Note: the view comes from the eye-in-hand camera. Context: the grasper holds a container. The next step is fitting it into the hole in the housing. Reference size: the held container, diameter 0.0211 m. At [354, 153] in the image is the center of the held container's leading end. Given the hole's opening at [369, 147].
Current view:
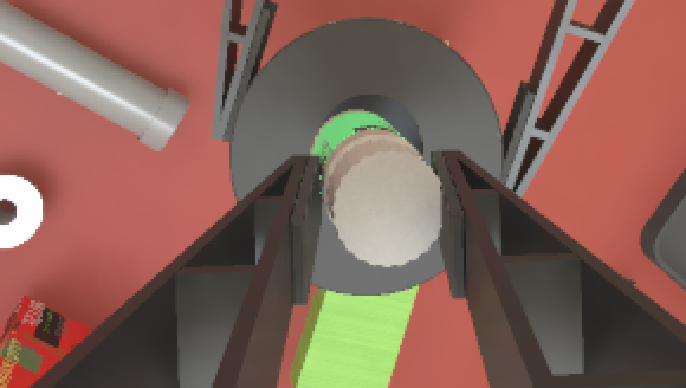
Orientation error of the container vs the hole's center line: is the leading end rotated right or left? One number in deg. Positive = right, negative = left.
-8
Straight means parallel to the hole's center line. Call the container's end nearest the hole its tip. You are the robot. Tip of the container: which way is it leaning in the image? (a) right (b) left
b
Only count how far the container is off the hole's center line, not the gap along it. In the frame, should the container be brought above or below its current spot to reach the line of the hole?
Below
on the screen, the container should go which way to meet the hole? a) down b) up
a
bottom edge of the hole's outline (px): [369, 202]
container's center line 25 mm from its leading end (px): [369, 175]
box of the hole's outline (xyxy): [316, 94, 423, 202]
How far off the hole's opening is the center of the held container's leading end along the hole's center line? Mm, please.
Unclear when looking along the axis: roughly 5 to 28 mm. A side view would settle it.
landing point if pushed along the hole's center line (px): [356, 136]
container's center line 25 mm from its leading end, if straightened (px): [352, 175]
